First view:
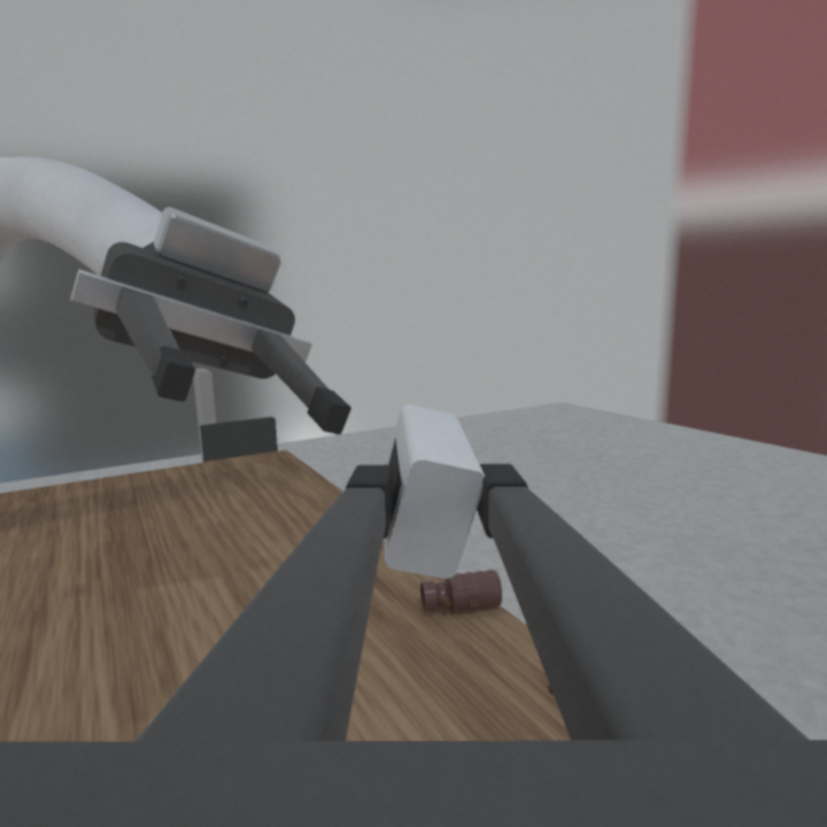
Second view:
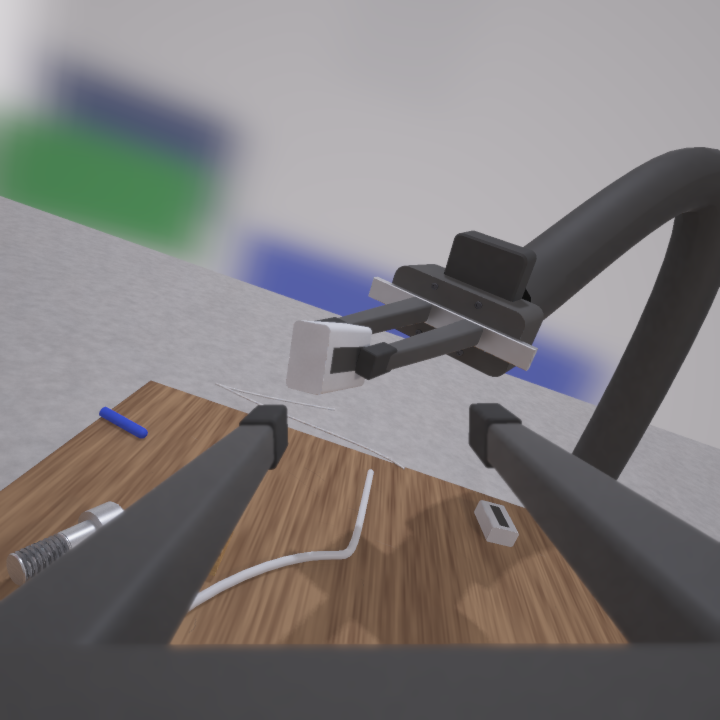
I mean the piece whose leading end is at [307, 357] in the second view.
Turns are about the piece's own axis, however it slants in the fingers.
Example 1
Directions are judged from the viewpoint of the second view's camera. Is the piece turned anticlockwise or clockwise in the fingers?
anticlockwise
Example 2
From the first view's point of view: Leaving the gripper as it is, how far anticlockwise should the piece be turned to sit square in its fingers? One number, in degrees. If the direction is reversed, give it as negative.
15
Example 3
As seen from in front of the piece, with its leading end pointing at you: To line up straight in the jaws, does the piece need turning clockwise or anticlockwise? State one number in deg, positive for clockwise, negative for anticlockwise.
15
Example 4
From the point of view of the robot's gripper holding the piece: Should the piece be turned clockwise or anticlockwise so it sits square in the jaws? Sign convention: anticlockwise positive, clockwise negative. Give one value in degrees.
15
